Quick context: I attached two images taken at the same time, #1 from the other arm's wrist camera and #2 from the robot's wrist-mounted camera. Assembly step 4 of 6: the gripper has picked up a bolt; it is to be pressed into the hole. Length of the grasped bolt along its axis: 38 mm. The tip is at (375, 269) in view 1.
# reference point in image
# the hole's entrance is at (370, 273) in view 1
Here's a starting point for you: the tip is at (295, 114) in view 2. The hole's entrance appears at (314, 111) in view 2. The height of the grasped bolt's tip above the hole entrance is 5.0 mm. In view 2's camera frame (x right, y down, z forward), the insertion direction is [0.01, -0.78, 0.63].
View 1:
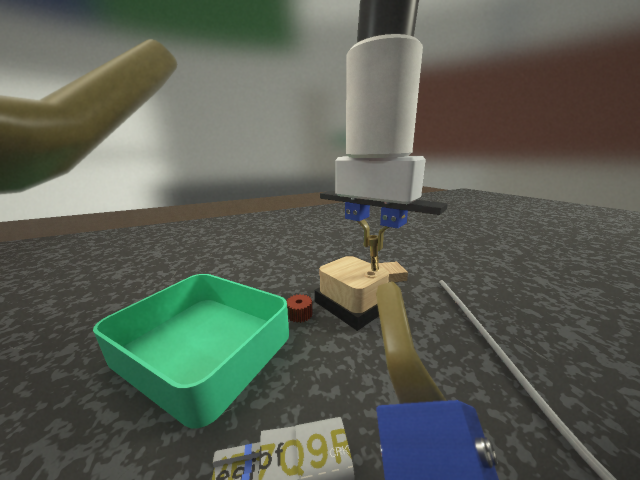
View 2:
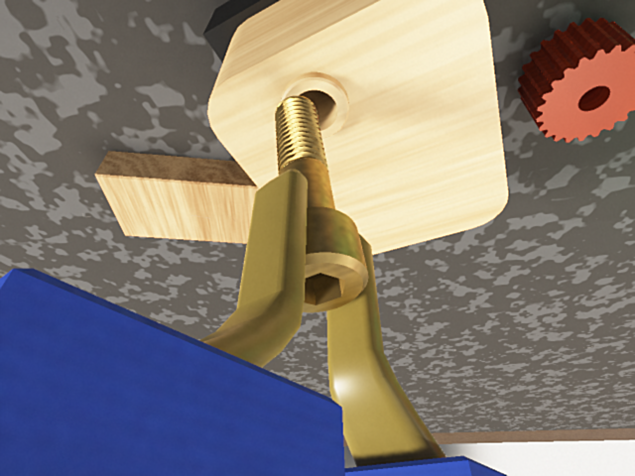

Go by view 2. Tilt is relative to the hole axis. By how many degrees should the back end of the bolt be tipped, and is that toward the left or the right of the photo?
6.9°, toward the left.
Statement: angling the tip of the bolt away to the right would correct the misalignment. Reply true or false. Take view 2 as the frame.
true
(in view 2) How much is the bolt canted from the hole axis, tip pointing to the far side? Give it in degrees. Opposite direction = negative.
1.4
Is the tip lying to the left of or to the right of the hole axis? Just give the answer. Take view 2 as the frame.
left
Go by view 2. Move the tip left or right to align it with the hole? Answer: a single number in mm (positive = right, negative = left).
3.5
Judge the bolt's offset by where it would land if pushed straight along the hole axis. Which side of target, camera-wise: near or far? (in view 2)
Near.
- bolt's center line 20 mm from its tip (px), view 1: (374, 252)
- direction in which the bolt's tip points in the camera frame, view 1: [0.13, 0.91, 0.38]
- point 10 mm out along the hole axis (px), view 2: (313, 142)
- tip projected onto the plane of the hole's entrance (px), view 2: (297, 99)
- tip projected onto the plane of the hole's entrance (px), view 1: (374, 274)
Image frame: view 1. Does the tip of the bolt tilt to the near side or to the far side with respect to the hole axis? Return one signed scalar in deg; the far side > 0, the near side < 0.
3.9
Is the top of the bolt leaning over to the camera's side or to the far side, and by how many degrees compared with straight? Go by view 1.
To the camera's side, 3.9 degrees.
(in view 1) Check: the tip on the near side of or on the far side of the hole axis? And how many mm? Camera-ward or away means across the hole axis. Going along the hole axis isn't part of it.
0.7 mm to the near side
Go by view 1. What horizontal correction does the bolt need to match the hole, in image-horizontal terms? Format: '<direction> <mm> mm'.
left 4.1 mm
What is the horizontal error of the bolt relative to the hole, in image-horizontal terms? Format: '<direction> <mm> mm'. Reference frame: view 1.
right 4.1 mm
